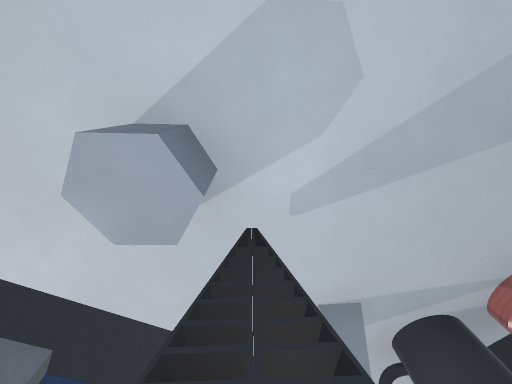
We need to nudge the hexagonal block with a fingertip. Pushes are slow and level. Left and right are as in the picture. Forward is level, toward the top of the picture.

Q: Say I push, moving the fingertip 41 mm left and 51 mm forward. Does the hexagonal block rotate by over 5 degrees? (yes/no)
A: yes

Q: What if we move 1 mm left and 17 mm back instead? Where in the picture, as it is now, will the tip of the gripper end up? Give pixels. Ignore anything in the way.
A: (251, 257)

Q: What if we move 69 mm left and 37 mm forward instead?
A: (132, 187)
